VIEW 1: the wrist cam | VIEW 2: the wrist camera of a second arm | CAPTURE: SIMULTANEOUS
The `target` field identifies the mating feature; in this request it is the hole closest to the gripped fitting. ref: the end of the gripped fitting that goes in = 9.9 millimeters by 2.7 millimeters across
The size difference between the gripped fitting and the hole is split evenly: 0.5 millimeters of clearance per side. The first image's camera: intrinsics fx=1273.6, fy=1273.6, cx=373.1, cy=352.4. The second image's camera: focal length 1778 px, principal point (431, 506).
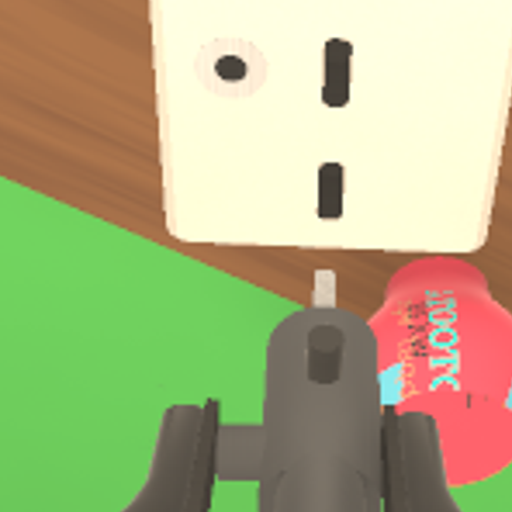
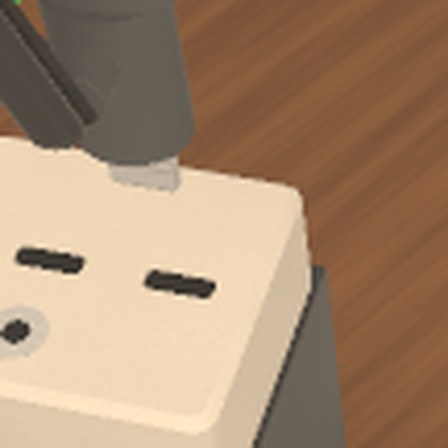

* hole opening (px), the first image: (330, 191)
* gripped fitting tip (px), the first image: (323, 295)
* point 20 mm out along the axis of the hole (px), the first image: (328, 288)
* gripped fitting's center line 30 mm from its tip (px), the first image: (320, 475)
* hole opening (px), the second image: (179, 284)
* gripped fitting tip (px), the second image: (146, 180)
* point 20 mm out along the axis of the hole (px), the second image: (159, 191)
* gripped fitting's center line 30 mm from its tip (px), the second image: (107, 11)
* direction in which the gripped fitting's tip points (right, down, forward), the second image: [0.03, 0.55, 0.84]
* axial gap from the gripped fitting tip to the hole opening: 22.6 mm
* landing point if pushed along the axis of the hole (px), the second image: (170, 286)
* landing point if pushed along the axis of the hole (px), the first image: (326, 185)
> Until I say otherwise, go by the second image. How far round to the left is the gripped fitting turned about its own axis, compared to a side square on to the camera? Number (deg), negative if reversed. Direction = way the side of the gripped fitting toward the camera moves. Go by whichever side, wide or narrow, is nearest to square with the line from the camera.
28.6
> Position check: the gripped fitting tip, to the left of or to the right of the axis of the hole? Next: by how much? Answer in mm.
left, 1.4 mm
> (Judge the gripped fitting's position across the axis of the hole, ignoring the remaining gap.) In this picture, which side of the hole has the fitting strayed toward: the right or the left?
It has strayed toward the left.
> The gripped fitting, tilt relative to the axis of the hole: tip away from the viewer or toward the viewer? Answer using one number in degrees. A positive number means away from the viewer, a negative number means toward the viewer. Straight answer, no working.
-0.3
